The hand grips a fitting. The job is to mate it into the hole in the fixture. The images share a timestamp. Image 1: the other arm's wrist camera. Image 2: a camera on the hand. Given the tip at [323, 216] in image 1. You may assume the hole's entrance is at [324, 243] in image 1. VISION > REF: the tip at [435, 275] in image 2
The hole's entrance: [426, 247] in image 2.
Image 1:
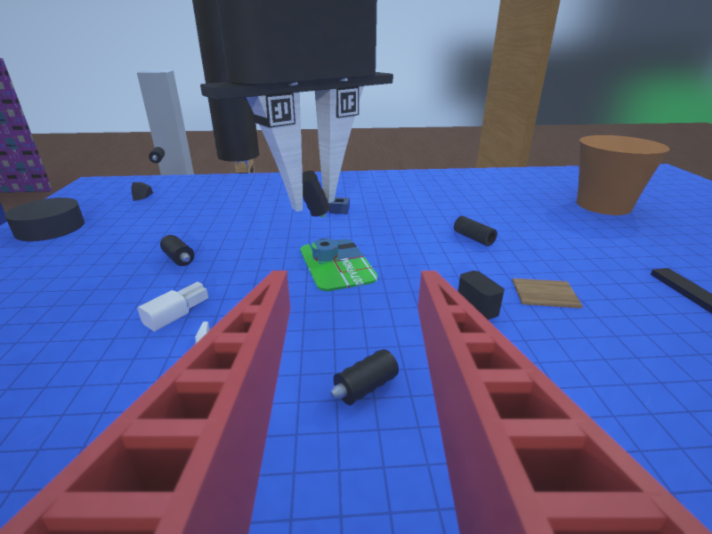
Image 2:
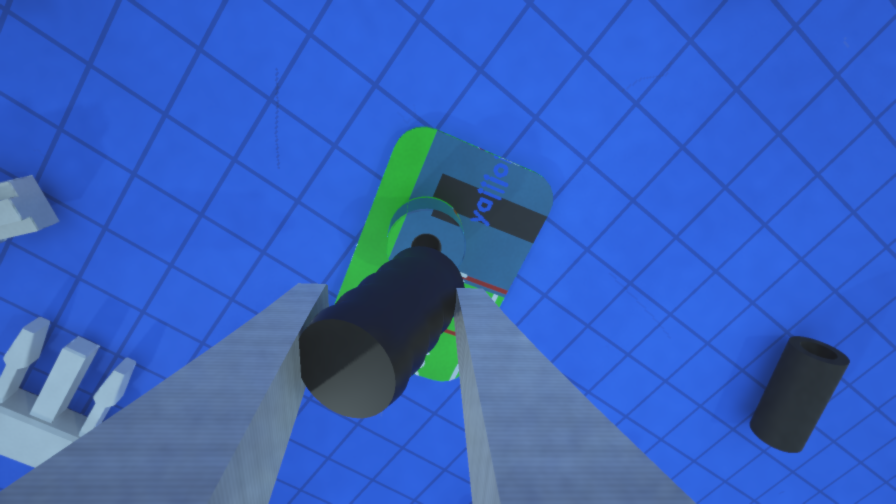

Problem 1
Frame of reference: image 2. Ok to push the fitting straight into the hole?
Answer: Not yet. Tilt the fitting's rear end 21° right and 4° to the far side, pivoting on its tip. Move the fitting 2 mm left and 2 mm to the far side. Then guide it straight in.
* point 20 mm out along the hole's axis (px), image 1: [323, 218]
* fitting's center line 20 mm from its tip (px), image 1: [312, 193]
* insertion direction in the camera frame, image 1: [0.00, 0.87, 0.49]
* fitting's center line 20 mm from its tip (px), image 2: [389, 322]
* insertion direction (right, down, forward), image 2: [-0.05, -0.38, 0.92]
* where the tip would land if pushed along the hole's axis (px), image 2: [432, 237]
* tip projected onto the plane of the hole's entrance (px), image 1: [324, 242]
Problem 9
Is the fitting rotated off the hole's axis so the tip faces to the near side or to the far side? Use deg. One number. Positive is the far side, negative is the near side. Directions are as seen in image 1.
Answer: 10
